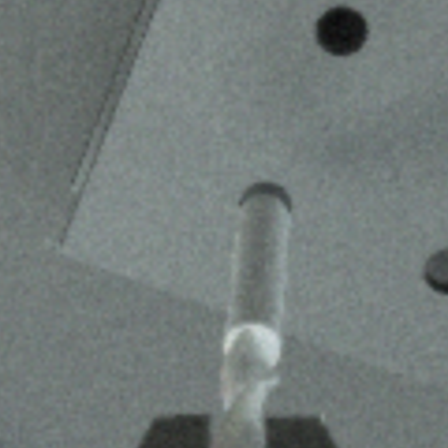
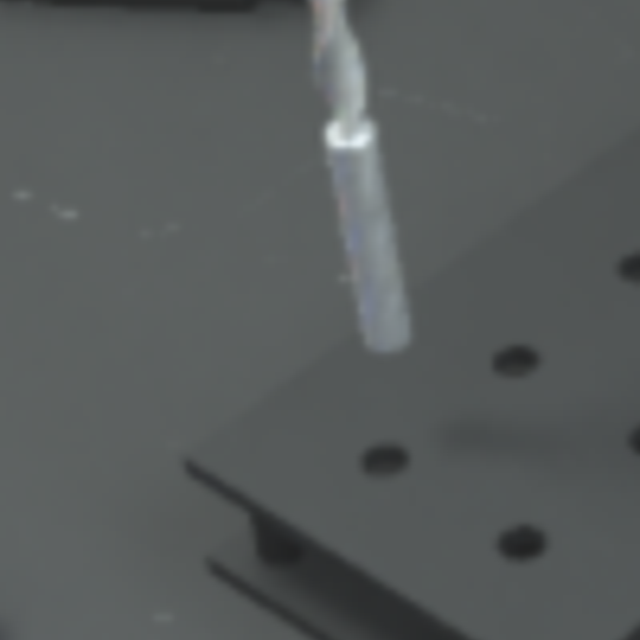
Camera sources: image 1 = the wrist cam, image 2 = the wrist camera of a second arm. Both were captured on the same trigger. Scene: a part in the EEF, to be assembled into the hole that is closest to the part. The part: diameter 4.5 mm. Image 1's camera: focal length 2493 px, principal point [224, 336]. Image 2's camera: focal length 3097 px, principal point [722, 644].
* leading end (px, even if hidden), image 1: [263, 215]
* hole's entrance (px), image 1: [265, 205]
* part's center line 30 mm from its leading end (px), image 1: [249, 380]
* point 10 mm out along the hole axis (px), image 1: [264, 252]
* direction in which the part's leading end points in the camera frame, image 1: [0.05, -0.48, 0.88]
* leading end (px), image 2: [388, 340]
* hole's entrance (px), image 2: [384, 460]
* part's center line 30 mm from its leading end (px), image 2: [341, 85]
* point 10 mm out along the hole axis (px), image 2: [371, 384]
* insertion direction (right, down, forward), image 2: [0.04, 0.69, 0.72]
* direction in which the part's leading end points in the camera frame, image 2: [0.07, 0.69, 0.72]
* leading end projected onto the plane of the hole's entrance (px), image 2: [403, 430]
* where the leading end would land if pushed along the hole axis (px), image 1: [265, 160]
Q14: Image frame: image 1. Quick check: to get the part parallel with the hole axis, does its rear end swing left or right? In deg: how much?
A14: right, 1 deg
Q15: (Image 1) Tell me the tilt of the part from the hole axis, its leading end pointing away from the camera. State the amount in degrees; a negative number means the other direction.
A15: 0
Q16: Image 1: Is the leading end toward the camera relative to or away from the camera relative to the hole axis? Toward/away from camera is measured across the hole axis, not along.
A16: toward
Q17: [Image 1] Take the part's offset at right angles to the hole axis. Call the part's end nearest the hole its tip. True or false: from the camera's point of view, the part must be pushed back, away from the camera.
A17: True
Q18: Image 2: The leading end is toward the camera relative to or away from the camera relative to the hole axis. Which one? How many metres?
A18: away, 0.004 m
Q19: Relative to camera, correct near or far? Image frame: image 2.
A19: Near
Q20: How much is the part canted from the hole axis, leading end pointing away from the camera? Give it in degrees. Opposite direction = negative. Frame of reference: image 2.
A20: -1
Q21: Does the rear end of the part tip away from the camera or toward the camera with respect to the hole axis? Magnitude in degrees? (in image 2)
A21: away, 1 deg
